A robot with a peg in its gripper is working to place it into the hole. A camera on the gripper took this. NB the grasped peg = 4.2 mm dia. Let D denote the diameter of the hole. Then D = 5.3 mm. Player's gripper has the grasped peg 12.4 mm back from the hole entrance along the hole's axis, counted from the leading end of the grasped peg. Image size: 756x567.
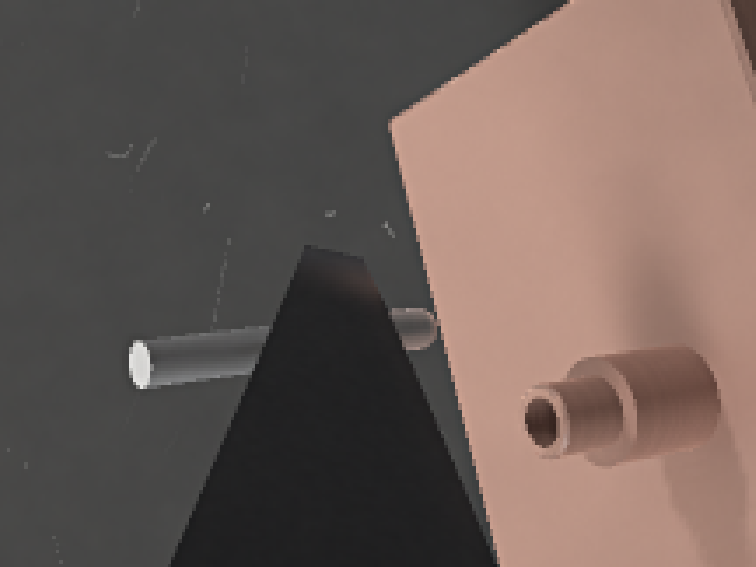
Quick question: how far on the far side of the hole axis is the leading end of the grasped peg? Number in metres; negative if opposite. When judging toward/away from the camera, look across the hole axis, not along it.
0.000
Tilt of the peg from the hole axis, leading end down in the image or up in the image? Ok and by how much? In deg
0°
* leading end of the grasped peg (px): (432, 326)
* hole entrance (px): (542, 422)
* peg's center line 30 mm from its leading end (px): (176, 359)
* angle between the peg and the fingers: 56°
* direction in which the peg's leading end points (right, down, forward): [0.80, 0.01, 0.60]
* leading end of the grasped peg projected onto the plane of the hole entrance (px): (523, 314)
